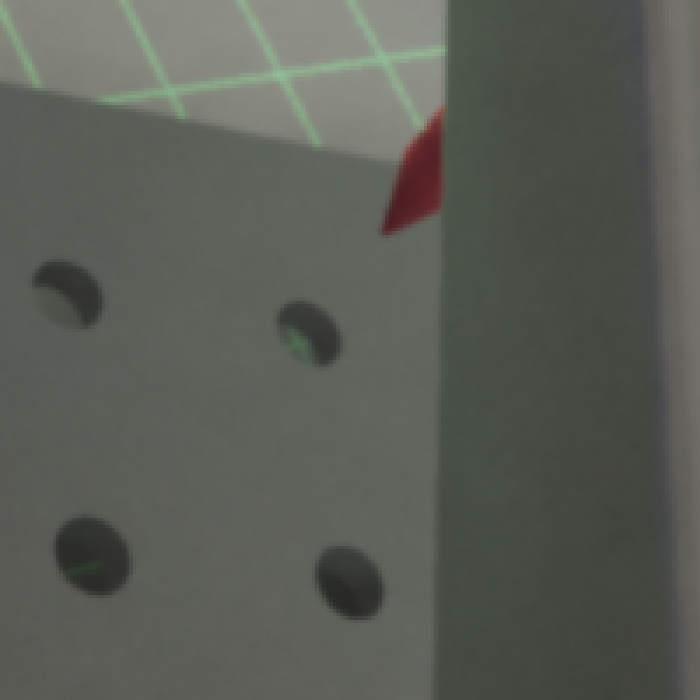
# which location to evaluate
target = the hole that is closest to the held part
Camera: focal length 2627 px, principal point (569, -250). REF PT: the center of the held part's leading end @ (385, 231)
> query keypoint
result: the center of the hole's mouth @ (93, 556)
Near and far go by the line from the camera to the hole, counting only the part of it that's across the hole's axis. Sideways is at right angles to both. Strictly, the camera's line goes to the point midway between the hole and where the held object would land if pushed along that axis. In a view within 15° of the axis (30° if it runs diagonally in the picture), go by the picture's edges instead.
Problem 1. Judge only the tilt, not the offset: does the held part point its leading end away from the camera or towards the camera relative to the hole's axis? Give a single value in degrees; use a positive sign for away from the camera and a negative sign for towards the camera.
6
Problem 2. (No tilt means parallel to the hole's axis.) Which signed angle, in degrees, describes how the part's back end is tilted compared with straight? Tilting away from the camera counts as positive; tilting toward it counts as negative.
-6°
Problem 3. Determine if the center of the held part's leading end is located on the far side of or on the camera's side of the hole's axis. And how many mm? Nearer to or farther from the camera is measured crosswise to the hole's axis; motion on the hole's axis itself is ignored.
2.1 mm to the far side
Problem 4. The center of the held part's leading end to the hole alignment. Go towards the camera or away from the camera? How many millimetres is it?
2.1 mm towards
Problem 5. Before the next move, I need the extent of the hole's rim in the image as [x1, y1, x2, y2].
[54, 516, 131, 596]
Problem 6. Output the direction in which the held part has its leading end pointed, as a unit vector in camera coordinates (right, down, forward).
[-0.49, 0.63, 0.60]
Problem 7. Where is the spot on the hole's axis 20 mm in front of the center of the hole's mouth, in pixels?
(274, 369)
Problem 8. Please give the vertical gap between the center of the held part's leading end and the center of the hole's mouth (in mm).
30.1
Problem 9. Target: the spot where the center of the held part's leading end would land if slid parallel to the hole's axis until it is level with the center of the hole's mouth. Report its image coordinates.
(103, 523)
